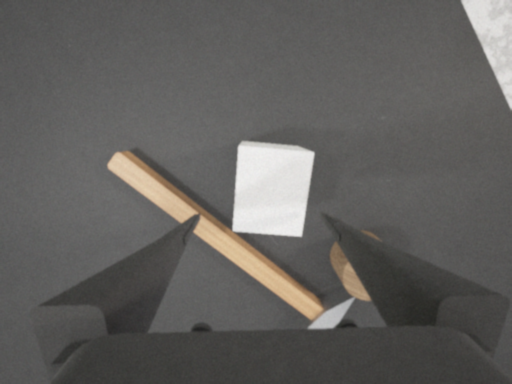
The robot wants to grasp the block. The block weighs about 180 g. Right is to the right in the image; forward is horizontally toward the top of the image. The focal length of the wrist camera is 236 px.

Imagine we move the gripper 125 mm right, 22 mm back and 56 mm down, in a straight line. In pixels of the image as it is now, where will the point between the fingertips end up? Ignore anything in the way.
(388, 214)

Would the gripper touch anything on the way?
Yes.

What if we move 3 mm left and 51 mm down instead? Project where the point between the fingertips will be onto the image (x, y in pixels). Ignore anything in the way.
(254, 194)

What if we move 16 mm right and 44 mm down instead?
(276, 197)

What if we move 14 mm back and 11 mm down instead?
(259, 226)

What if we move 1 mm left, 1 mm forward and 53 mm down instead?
(256, 193)

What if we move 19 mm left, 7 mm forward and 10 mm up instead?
(231, 210)

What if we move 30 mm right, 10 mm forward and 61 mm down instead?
(289, 181)
